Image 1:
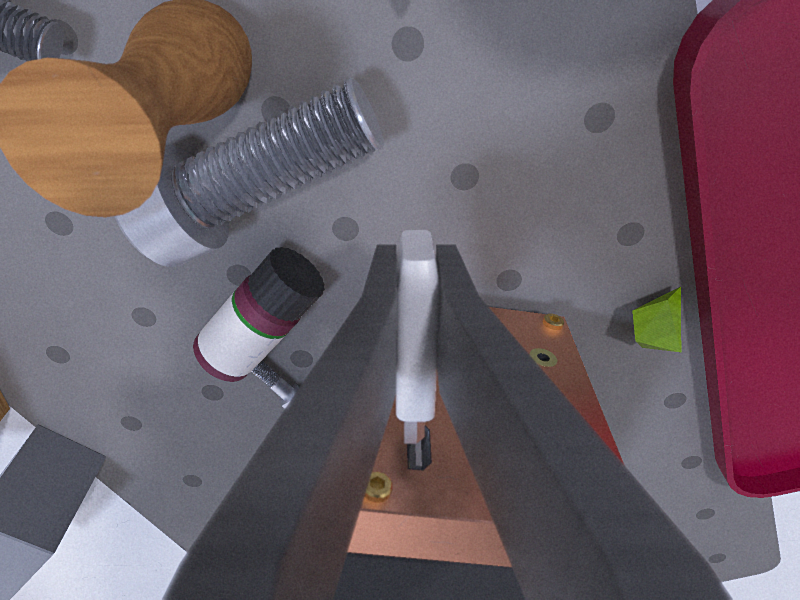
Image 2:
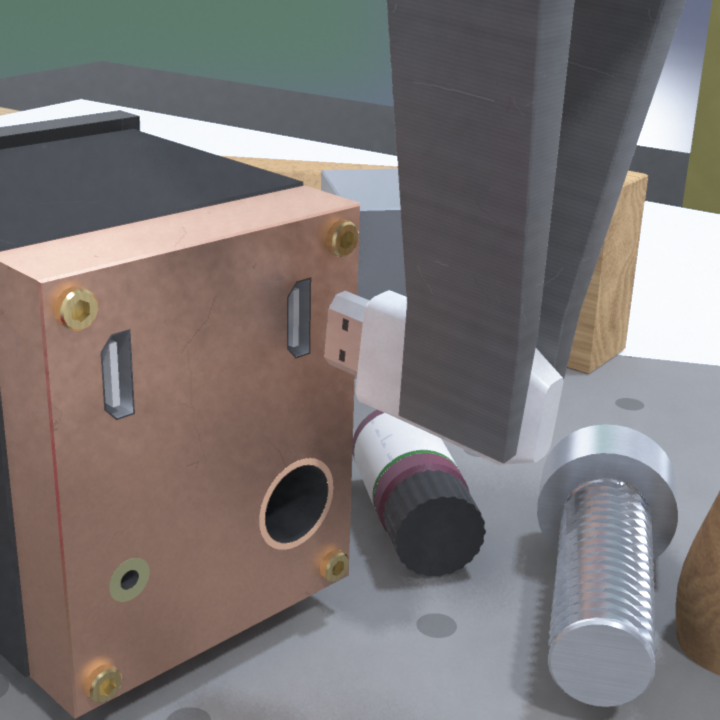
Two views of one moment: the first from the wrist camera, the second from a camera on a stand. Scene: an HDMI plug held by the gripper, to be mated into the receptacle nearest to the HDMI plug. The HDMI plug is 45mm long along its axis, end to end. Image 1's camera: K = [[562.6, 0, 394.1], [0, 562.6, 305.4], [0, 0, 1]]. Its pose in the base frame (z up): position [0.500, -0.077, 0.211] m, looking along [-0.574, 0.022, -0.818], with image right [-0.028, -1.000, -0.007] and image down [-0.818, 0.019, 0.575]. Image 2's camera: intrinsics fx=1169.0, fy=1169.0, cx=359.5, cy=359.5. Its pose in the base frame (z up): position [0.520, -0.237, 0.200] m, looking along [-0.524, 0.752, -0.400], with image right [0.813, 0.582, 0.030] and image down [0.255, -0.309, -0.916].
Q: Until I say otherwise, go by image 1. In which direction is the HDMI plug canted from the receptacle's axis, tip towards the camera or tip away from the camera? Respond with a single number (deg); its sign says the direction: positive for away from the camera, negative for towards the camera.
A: -3
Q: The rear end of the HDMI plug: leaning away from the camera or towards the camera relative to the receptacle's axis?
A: Away
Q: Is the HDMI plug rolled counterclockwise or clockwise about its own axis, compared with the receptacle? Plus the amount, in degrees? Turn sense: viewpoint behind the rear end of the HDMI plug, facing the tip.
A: 0 deg
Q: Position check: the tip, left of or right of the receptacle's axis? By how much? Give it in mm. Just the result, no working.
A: Left, 2 mm
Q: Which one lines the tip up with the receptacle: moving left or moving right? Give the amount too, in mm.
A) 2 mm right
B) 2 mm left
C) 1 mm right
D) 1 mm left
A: A
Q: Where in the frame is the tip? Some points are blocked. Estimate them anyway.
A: [413, 423]
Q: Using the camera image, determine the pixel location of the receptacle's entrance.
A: [418, 444]
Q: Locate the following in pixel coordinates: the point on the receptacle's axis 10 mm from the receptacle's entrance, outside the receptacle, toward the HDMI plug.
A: [426, 415]
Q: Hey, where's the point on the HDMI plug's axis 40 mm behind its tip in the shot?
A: [417, 267]
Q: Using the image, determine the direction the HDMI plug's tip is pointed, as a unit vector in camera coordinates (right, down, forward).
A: [0.00, 0.87, 0.50]
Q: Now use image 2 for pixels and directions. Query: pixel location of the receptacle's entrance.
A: [298, 319]
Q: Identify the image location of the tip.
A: [332, 328]
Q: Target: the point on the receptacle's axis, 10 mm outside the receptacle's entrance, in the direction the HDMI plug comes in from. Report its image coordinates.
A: [336, 335]
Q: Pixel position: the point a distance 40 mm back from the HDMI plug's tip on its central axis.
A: [522, 409]
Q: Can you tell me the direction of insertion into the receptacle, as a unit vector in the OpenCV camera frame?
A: [-0.70, -0.31, 0.65]
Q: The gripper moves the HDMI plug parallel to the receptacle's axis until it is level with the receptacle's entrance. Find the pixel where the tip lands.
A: [308, 318]
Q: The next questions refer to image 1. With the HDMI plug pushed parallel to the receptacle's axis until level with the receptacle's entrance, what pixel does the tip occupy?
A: [408, 442]
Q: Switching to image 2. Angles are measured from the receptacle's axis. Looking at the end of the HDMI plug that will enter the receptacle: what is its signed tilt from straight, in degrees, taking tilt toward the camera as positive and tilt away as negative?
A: 10°
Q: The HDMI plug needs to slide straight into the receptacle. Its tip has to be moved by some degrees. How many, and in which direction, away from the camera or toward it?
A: 10 degrees, away from the camera.
